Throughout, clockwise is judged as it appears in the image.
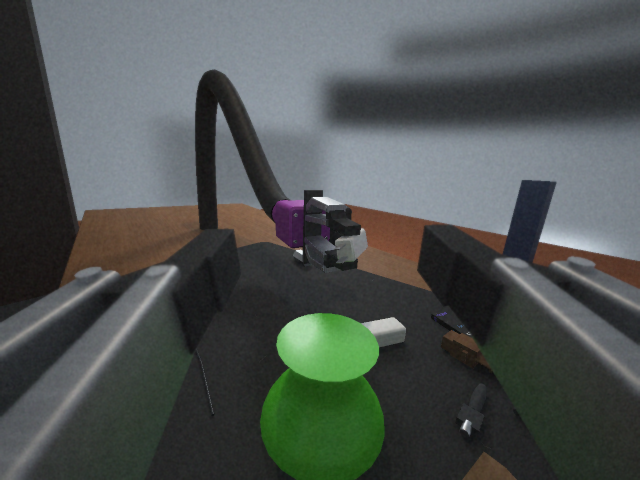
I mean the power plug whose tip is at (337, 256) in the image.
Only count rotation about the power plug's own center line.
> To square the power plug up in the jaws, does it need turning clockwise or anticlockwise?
Clockwise
